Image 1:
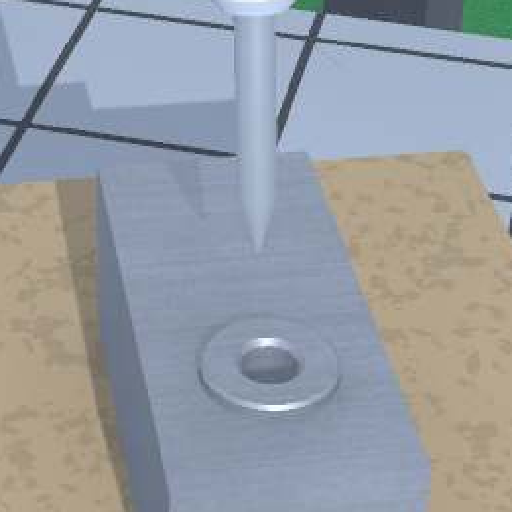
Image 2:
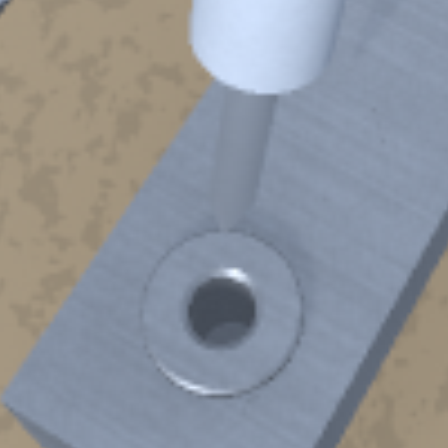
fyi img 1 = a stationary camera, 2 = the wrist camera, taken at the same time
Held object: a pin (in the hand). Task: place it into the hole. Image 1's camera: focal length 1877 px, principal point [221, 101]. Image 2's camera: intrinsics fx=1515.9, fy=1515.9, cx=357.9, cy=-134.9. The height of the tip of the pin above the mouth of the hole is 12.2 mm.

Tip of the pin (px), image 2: [224, 231]
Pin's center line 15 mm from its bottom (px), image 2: [243, 134]
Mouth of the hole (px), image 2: [221, 308]
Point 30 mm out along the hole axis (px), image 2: [201, 209]

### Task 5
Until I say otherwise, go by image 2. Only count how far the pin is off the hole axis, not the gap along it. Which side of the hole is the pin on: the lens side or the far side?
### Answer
the far side

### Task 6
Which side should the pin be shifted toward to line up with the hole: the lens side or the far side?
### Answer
the lens side

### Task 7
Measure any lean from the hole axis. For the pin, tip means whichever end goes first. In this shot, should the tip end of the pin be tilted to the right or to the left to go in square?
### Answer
It should be tilted to the right.
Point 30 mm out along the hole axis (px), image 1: [283, 125]
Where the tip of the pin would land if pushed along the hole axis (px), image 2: [231, 269]
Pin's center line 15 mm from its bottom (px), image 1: [255, 114]
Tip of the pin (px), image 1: [257, 250]

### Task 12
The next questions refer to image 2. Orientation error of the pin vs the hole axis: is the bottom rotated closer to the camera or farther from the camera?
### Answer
Closer

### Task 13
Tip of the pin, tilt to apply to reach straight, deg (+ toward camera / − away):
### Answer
-12°
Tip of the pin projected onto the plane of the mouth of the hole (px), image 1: [253, 340]
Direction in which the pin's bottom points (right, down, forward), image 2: [-0.16, 0.69, 0.70]
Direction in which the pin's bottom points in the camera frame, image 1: [0.02, 0.96, 0.28]
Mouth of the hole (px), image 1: [270, 360]

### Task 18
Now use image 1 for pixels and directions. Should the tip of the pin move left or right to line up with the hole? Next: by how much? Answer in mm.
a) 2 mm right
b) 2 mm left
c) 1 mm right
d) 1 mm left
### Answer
a

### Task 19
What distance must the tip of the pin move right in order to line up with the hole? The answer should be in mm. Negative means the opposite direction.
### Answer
+2
